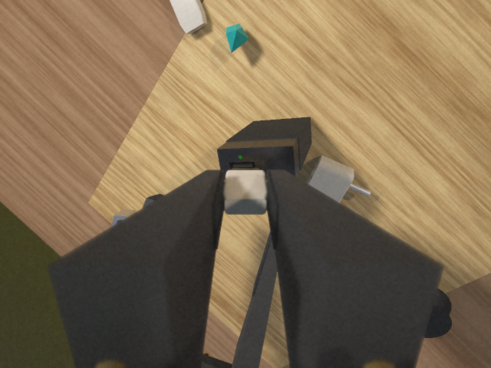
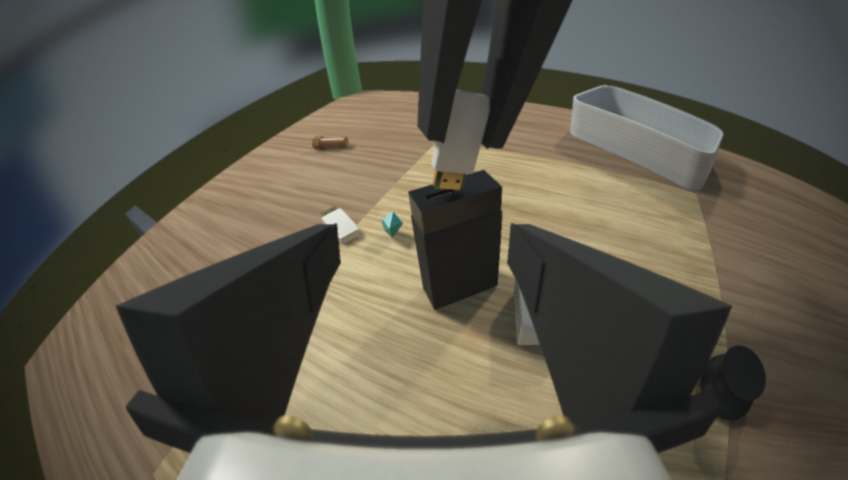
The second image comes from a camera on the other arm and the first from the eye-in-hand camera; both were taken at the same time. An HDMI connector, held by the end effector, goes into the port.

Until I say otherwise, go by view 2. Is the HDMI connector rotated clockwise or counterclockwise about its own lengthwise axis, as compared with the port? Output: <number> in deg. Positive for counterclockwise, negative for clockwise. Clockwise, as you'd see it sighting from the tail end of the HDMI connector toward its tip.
-7
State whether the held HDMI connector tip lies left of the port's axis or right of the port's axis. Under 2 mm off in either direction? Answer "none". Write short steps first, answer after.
Tip at (448, 187), port at (441, 194)
Gap along the axis ≈ 3.9 mm
Pushed straight in, it lands at (448, 194)
Its miss has a component of 7.3 px right
Scale that way ≈ 2.16 px/mm
Offset = 7.3 / 2.16 = 3.4 mm
Answer: right
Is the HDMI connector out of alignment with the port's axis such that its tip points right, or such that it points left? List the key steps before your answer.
Tip at (448, 187)
30 mm back along its center line: (462, 124)
If it were straight, that would be at (443, 126)
The difference has a component of 20.3 px right
At about 2.41 px/mm, that's 20.3 / 2.41 = 8.4 mm
Its tail end leans asin(8.4 / 30) = 16° that way, so its tip points left
Answer: left
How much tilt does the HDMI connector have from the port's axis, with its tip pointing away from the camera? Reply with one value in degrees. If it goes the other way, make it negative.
-9
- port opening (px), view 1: (242, 166)
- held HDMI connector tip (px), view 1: (245, 171)
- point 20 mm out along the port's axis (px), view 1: (228, 180)
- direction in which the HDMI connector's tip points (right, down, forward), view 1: [0.00, -0.34, 0.94]
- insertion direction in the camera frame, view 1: [0.31, -0.39, 0.87]
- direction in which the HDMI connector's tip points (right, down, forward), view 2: [-0.18, 0.82, 0.55]
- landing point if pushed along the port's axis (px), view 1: (247, 169)
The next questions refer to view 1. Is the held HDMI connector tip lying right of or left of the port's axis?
right
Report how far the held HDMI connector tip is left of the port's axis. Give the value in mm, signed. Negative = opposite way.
-3.2
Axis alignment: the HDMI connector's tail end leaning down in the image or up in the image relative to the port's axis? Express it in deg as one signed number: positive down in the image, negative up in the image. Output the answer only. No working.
-4
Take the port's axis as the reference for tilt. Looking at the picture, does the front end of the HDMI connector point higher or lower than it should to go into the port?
lower
